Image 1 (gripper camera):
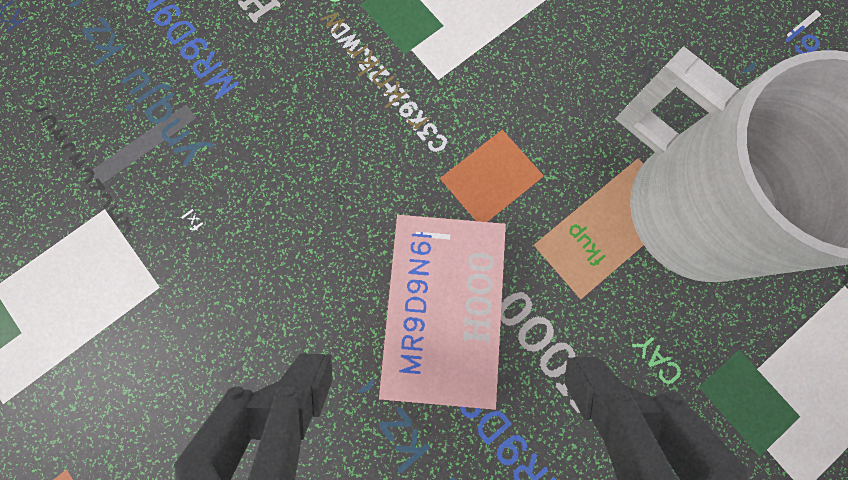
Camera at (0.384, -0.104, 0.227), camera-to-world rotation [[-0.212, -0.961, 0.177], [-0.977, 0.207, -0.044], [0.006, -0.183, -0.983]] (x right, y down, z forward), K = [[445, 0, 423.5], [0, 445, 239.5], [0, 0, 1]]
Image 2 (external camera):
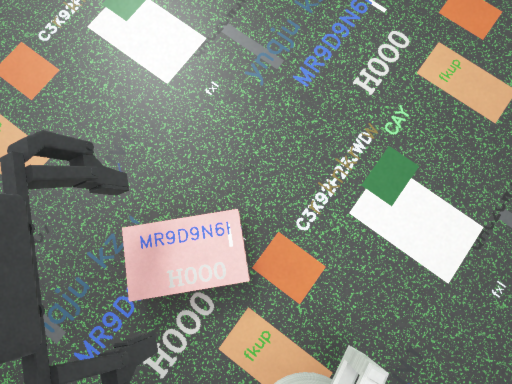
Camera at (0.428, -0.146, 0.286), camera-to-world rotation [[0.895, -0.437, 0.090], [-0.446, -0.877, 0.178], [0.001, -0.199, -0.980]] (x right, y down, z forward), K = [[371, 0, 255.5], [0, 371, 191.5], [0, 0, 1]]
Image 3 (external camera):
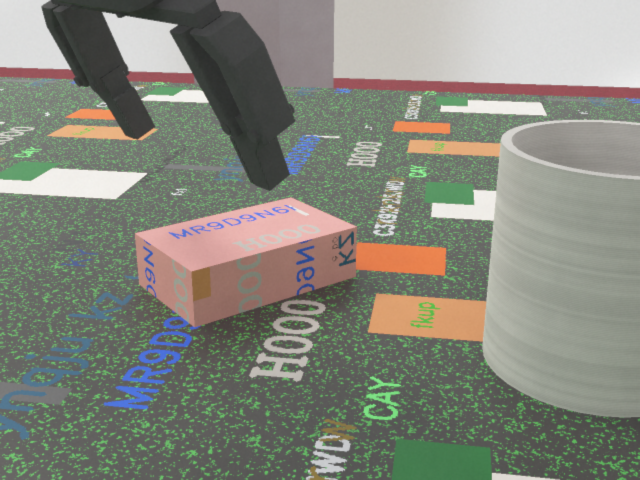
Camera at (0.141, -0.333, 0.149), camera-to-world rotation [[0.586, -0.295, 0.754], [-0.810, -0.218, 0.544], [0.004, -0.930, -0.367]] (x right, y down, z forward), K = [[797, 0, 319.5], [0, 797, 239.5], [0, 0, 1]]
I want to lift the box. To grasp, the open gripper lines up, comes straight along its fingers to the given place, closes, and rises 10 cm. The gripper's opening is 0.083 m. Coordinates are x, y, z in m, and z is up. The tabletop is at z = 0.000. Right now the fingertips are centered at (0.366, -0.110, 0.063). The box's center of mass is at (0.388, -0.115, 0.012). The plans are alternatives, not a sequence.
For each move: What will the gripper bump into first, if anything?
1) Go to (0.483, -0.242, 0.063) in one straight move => The mug
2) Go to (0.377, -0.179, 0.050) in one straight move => Nothing
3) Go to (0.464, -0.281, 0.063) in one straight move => The mug
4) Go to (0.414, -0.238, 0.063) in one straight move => The mug
